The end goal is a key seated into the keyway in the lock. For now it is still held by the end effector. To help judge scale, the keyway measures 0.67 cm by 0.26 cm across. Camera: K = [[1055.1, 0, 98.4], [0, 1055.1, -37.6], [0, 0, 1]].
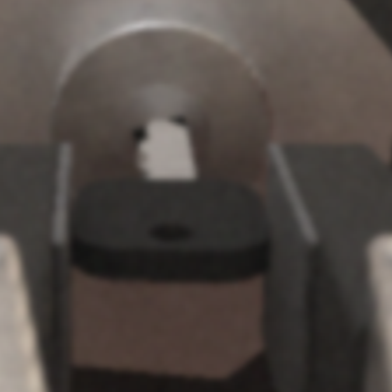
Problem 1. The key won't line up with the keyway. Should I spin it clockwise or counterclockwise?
Spin it 17.7° counterclockwise.
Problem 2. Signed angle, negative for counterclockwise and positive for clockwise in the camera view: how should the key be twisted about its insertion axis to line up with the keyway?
-17.7°
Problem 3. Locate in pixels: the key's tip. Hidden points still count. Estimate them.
x=159, y=129
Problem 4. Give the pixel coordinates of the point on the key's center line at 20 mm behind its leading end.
x=165, y=184
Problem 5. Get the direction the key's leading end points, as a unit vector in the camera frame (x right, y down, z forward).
[0.03, -0.13, 0.99]
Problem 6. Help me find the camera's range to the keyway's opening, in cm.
13.3 cm
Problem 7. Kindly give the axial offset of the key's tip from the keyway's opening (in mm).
1
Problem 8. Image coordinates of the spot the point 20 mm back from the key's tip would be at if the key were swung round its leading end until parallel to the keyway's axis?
x=165, y=184
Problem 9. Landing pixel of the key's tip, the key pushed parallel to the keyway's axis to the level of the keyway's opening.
x=159, y=126
